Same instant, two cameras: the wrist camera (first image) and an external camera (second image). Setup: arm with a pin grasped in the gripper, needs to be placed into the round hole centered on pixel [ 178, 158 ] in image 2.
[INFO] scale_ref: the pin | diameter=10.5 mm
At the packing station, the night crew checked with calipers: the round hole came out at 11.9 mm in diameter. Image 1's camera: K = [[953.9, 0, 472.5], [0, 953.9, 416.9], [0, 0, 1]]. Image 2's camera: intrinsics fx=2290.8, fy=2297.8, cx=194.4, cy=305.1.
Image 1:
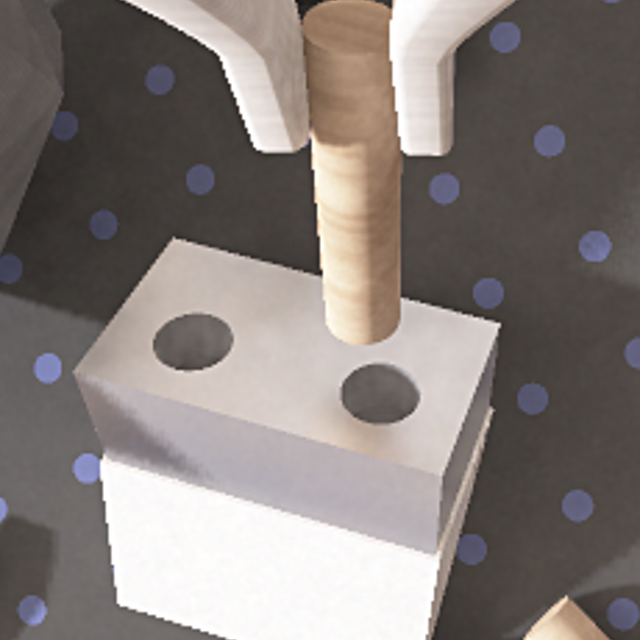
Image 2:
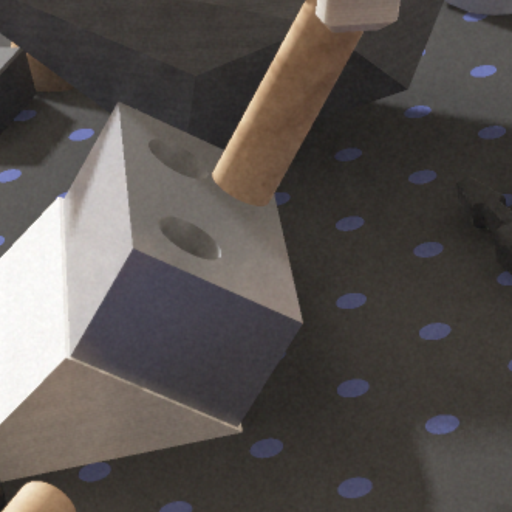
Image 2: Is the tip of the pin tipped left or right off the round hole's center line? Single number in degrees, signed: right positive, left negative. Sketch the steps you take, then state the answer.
Tip at [240, 187]
30 mm back along its center line: [325, 33]
If it were straight, that would be at [331, 36]
The difference has a component of 6.5 px left
At about 6.27 px/mm, that's 6.5 / 6.27 = 1.0 mm
Its back end leans asin(1.0 / 30) = 2° that way, so its tip points right
Final answer: 2

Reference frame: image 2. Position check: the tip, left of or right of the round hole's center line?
Right

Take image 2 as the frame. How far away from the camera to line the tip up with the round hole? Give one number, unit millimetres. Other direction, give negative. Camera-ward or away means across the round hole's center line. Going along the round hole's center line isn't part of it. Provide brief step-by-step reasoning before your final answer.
Image 2: tip at [240, 187], round hole at [178, 158]
Image 1: tip at [363, 317], round hole at [193, 341]
Let g be the gap along the axis, d the offset away from image 2's camera, and s the offset to the right in image 2
s ≈ 11.7 mm
In image 2 it looks 1.1 mm out along the axis: 0.94 g + 0.35 d - 0.01 s = 1.1
In image 1 it looks 23.6 mm across the axis (right is positive): -0.62 d + 0.79 s = 23.6
Solving: g = 9.9 mm, d = -23.2 mm
Final answer: 23.2
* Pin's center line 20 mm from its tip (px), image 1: [359, 209]
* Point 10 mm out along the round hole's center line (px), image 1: [182, 293]
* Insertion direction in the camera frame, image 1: [-0.08, 0.62, 0.78]
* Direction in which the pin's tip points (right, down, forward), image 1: [-0.07, 0.59, 0.80]
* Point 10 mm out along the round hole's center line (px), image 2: [205, 112]
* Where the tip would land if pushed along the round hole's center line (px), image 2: [211, 236]
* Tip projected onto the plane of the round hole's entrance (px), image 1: [364, 364]

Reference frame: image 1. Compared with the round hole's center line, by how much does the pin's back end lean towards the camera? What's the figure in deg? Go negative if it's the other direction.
2

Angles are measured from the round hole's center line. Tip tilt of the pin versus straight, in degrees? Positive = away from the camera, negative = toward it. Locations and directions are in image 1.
+2°
